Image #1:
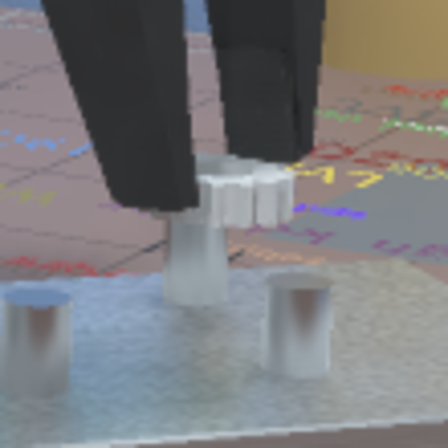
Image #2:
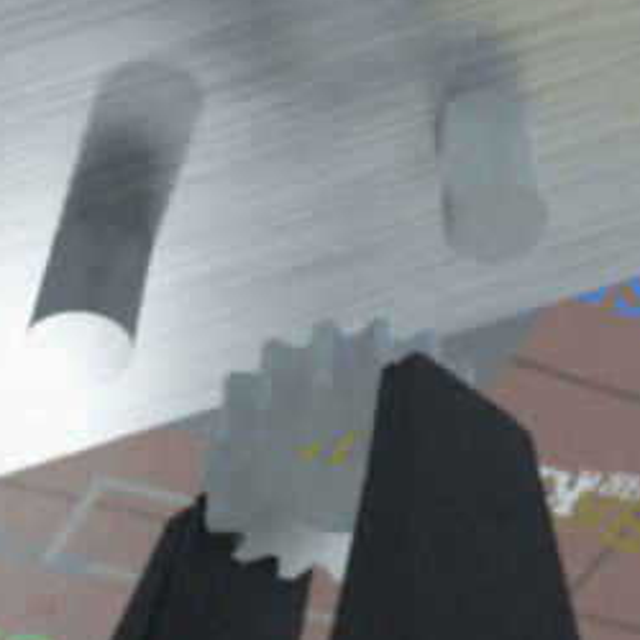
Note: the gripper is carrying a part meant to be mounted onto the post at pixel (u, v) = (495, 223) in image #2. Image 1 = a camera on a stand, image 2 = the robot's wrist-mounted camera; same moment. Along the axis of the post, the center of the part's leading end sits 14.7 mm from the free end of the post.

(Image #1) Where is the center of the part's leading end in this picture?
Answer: (212, 210)

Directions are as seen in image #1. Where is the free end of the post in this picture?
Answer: (299, 281)

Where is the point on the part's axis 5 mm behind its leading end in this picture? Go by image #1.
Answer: (214, 181)

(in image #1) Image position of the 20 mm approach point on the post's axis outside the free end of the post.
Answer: (305, 169)

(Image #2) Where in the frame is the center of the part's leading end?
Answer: (346, 418)

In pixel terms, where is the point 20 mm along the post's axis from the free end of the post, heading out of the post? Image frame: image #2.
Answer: (519, 378)

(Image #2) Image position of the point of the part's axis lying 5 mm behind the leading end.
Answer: (348, 462)

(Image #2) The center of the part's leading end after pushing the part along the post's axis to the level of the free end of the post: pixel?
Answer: (346, 301)

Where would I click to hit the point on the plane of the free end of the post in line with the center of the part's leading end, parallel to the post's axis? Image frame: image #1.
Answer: (209, 294)

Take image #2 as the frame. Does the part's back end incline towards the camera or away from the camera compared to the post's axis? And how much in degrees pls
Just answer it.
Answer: Towards, 1.5°

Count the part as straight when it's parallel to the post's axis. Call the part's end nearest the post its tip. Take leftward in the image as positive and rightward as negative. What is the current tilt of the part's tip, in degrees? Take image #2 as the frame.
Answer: 1.6°

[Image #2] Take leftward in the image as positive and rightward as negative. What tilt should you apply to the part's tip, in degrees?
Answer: -1.6°

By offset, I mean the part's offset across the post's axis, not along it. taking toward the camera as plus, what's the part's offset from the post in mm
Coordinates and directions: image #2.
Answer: -9 mm

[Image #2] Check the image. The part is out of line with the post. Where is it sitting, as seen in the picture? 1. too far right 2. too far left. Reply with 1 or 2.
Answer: 2

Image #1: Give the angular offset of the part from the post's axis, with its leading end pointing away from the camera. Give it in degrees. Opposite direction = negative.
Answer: -1.7

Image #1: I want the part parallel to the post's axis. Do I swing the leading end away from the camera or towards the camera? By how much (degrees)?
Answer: Away, 1.7°
